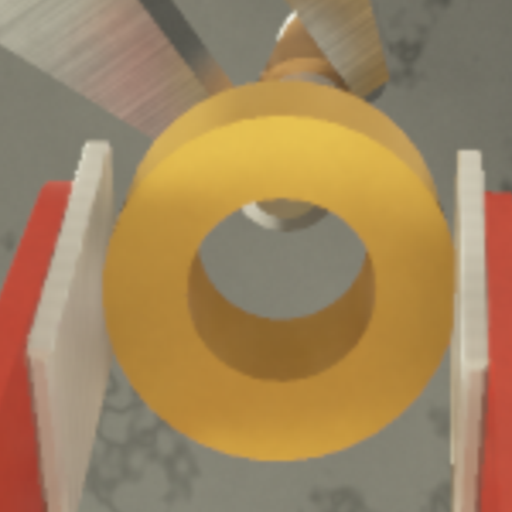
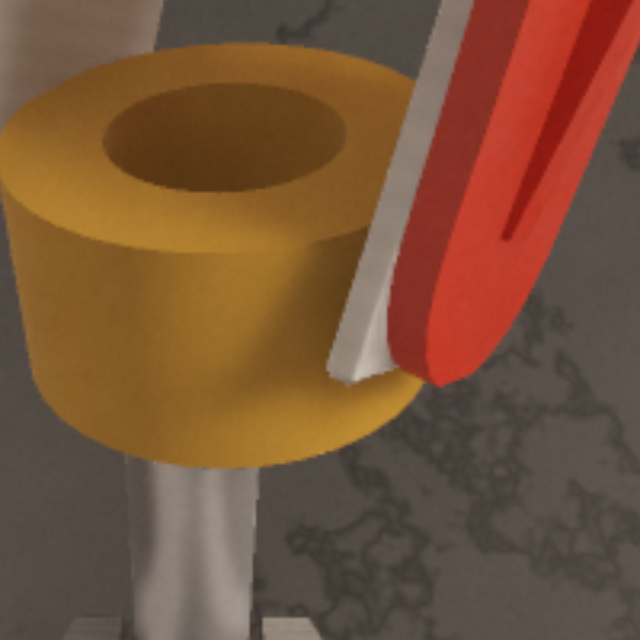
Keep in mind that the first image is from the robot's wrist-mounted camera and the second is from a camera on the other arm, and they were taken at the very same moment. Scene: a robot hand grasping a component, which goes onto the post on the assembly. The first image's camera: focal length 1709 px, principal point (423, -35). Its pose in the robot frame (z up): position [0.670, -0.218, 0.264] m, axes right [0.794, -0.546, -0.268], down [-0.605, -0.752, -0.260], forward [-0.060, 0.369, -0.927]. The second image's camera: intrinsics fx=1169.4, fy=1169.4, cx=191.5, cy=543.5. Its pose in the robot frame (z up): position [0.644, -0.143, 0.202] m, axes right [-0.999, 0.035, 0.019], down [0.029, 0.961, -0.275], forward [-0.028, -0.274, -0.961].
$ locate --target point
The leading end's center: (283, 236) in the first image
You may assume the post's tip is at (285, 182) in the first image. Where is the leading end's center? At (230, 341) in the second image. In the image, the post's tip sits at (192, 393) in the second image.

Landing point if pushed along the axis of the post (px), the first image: (284, 231)
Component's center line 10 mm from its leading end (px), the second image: (226, 201)
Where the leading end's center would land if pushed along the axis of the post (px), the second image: (229, 360)
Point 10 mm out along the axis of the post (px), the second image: (192, 260)
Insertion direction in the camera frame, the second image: [0.00, 0.68, 0.73]
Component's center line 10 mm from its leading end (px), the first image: (282, 273)
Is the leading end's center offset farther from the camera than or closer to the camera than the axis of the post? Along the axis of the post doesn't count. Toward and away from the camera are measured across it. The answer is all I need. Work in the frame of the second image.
Farther
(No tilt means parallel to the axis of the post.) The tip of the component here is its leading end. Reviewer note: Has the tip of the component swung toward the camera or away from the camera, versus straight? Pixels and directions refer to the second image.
The tip has swung 3° toward the camera.
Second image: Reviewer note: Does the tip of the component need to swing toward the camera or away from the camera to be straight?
The tip needs to swing 3° away from the camera.
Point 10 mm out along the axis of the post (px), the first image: (275, 213)
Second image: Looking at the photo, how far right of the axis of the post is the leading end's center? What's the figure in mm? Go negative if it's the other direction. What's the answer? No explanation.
2.4
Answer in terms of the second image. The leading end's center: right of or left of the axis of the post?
Right
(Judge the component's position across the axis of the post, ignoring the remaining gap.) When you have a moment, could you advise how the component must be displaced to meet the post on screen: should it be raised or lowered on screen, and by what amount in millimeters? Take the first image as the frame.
Raised, 4.2 mm
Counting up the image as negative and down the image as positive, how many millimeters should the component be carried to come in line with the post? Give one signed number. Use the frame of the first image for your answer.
-4.2 mm
